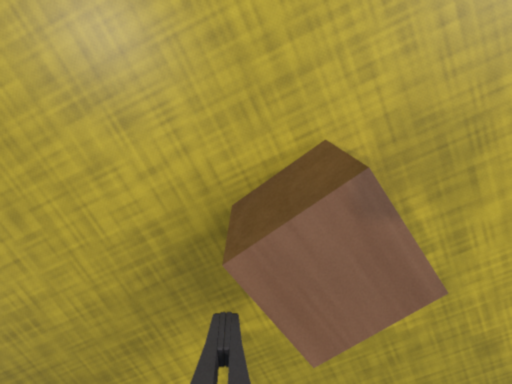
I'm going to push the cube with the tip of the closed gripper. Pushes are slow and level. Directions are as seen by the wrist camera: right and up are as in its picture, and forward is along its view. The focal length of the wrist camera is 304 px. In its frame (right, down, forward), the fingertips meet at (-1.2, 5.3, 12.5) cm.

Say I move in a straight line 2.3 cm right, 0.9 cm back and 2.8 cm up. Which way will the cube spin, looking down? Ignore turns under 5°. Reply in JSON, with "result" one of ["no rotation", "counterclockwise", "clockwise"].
{"result": "clockwise"}
